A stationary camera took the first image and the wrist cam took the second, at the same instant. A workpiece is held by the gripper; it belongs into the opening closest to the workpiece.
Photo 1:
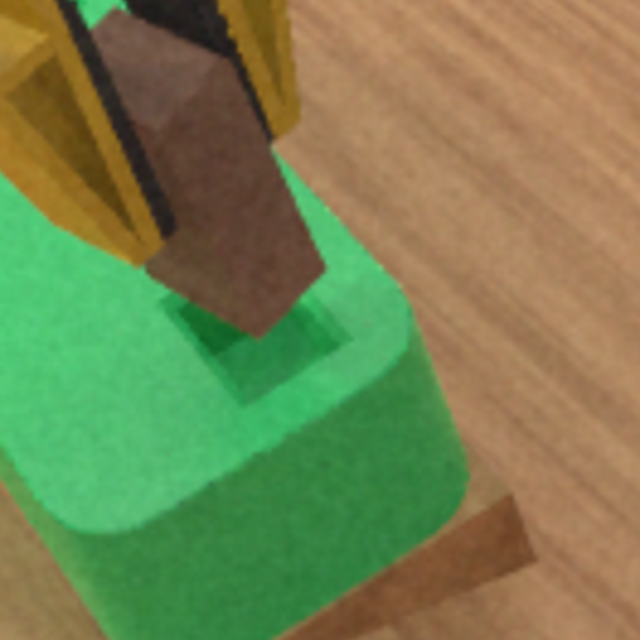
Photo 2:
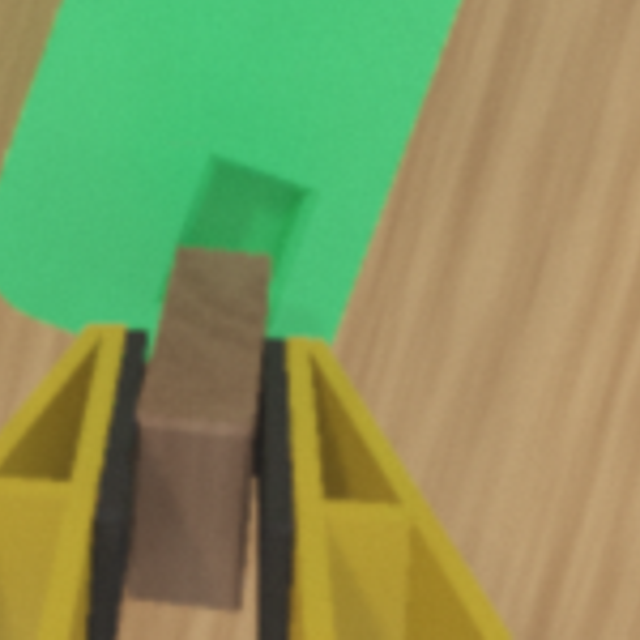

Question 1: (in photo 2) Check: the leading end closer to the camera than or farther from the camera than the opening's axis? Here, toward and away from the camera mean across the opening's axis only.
Farther
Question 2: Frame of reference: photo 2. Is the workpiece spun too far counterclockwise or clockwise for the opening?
Counterclockwise
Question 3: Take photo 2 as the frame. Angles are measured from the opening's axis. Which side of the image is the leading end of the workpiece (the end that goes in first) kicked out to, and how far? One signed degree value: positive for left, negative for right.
-3°
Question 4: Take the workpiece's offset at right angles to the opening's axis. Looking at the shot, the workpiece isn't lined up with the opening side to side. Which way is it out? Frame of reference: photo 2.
Left
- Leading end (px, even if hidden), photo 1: (239, 278)
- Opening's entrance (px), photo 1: (253, 320)
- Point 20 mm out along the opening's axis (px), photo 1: (200, 195)
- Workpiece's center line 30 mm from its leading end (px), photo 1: (143, 85)
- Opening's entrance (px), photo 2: (236, 250)
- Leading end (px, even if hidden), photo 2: (220, 322)
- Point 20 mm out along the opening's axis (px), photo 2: (230, 343)
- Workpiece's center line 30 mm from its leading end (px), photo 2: (192, 494)
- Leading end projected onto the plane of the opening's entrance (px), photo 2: (223, 276)
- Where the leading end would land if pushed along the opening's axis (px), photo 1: (265, 340)
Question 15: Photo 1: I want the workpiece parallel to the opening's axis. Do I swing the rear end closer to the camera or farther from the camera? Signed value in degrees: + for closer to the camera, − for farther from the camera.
-1
